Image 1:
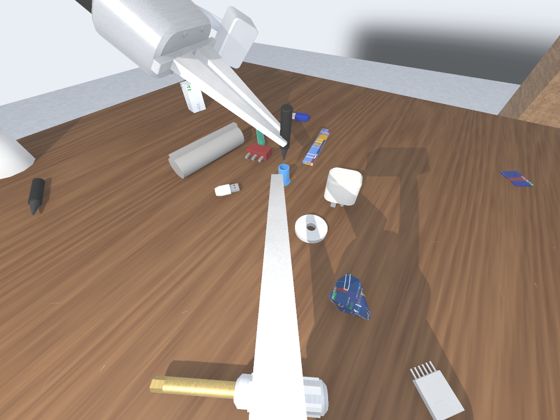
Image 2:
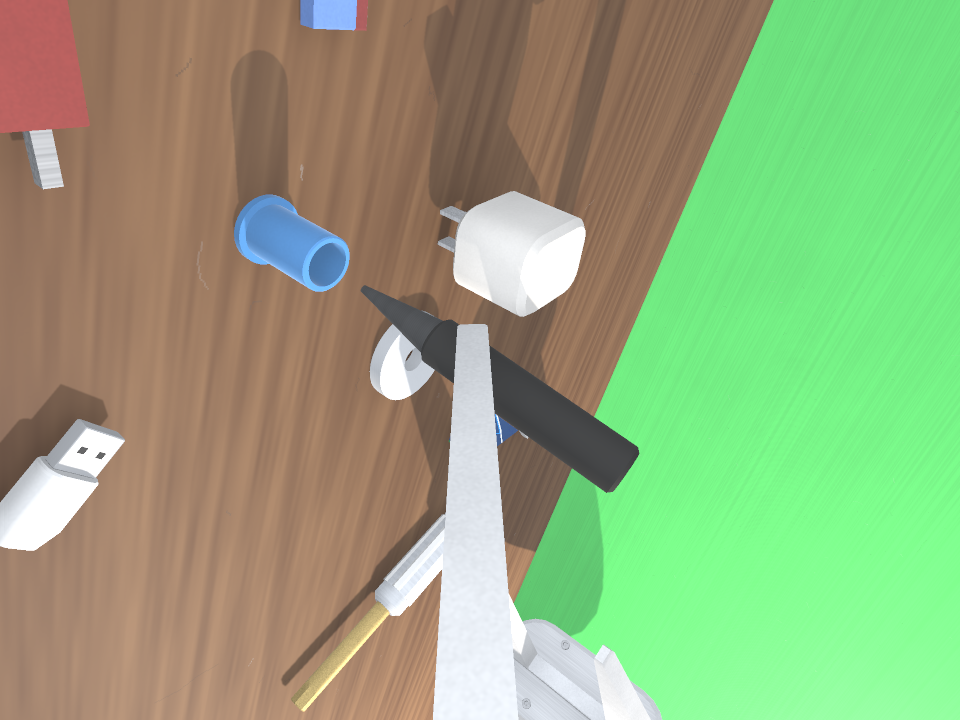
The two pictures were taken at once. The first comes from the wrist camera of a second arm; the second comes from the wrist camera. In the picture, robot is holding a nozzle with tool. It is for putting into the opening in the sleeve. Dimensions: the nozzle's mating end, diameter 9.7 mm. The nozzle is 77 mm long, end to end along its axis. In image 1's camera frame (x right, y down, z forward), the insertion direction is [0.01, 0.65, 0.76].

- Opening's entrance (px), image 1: [283, 167]
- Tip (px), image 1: [283, 159]
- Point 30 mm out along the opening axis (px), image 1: [283, 148]
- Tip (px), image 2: [363, 288]
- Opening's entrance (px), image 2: [327, 265]
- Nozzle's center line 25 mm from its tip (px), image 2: [441, 343]
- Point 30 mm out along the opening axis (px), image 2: [411, 313]
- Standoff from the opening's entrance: 13.2 mm
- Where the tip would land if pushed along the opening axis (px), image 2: [328, 268]
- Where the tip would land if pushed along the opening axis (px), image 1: [283, 167]
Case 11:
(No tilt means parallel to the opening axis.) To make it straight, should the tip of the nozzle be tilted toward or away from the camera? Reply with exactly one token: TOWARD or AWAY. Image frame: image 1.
TOWARD
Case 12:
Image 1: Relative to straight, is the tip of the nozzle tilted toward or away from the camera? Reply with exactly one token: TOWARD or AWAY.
AWAY
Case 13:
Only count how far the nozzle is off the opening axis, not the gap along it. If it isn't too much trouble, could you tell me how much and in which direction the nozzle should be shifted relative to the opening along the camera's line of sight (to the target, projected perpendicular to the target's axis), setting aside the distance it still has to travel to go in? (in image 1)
0.9 mm away from the camera
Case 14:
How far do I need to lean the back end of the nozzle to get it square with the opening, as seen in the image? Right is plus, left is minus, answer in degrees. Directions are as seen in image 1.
-2.2°
